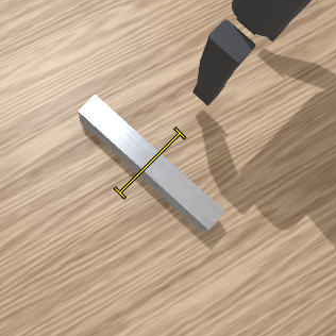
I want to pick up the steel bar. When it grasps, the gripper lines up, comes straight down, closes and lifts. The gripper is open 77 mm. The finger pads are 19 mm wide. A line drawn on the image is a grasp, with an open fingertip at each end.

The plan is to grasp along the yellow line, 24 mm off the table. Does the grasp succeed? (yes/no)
yes
